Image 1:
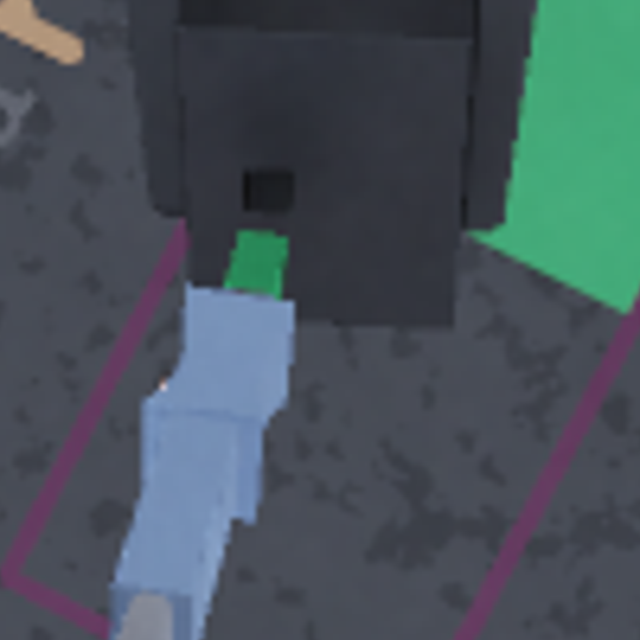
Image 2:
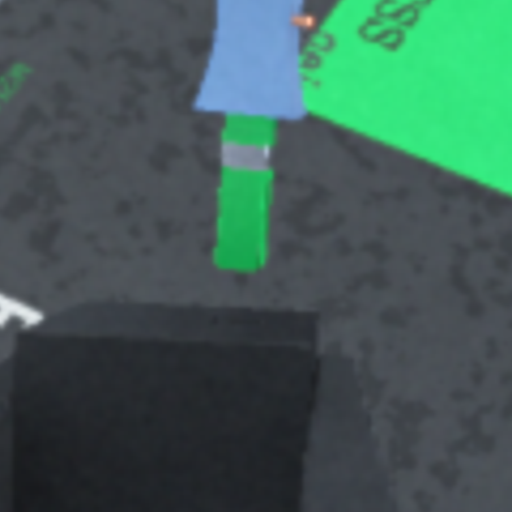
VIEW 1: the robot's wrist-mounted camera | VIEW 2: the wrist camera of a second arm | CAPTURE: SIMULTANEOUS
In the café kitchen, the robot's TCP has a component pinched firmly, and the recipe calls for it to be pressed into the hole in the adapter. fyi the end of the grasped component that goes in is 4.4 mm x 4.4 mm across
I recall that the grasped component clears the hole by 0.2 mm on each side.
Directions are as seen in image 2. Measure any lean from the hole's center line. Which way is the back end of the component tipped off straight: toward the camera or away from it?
The back end is tipped toward the camera.
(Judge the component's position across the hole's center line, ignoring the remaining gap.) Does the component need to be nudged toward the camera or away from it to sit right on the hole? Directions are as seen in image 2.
Toward it
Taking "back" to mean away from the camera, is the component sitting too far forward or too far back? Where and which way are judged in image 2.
too far back
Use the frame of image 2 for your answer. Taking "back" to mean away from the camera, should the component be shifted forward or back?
forward
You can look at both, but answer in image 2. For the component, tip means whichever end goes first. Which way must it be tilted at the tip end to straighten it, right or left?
right
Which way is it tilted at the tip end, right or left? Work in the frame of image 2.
left
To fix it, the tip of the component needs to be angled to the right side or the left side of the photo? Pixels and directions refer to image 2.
It needs to be angled to the right side.
